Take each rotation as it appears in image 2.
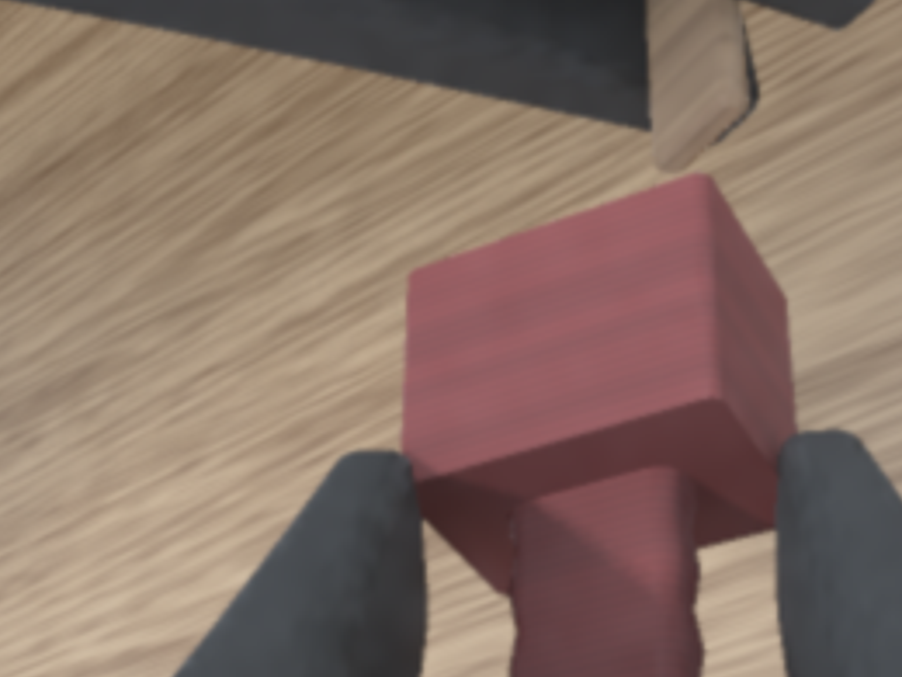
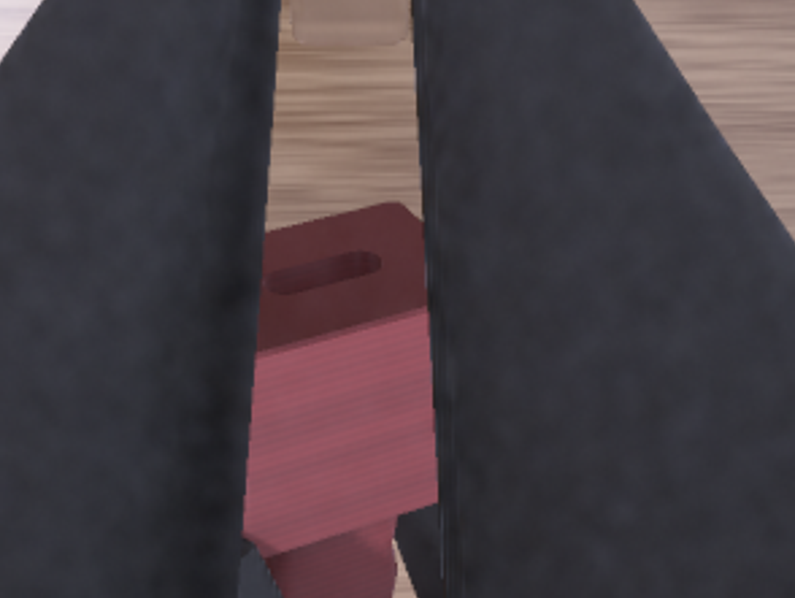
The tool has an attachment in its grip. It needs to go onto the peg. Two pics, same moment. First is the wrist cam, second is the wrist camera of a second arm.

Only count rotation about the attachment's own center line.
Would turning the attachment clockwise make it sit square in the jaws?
no
